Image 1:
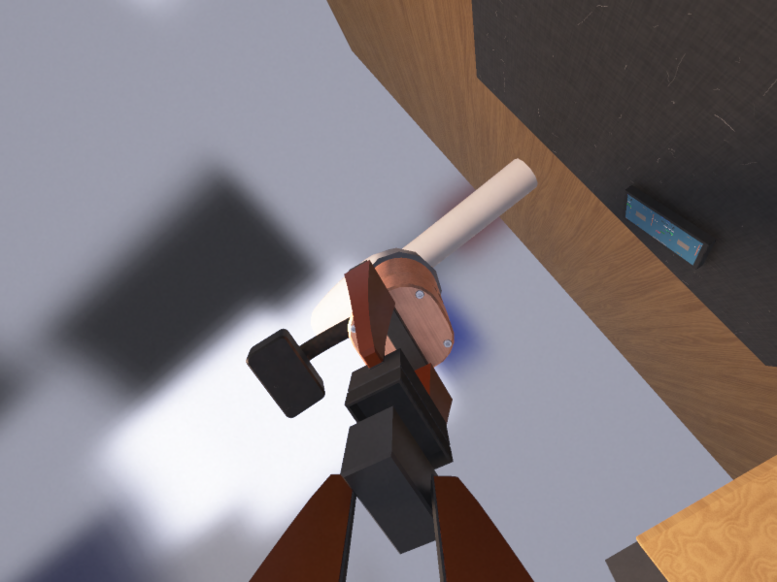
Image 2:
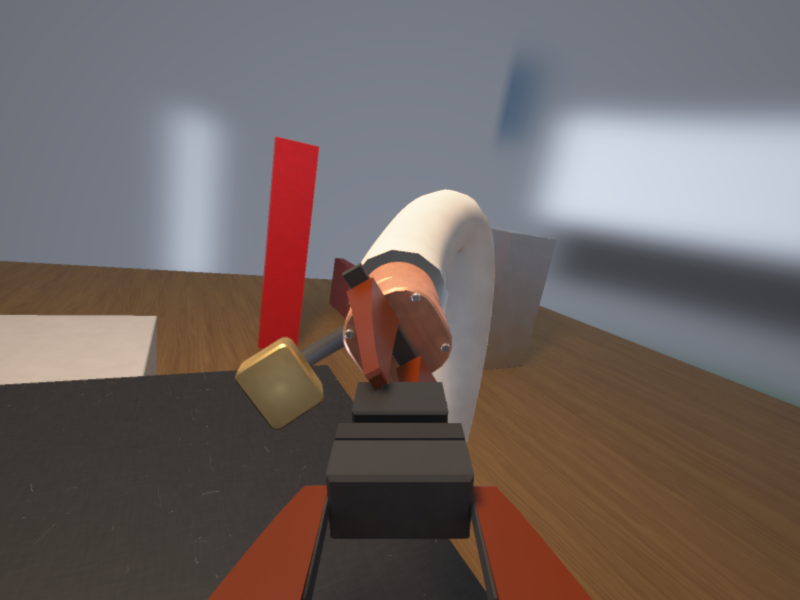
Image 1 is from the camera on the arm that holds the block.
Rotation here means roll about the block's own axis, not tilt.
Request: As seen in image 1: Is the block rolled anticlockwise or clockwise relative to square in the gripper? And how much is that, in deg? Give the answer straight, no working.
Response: Anticlockwise, 29.8°
